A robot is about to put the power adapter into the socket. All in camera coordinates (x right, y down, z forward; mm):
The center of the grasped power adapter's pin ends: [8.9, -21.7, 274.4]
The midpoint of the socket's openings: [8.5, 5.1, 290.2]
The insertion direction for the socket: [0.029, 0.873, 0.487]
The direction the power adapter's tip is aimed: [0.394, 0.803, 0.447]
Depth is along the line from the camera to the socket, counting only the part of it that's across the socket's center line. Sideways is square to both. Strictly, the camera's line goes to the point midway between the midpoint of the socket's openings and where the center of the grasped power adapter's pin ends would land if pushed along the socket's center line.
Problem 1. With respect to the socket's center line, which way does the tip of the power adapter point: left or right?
Right
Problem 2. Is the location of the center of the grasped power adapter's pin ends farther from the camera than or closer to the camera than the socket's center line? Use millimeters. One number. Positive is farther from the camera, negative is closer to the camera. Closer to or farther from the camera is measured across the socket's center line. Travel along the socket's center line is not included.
-0.7
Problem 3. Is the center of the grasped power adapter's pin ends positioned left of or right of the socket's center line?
Right
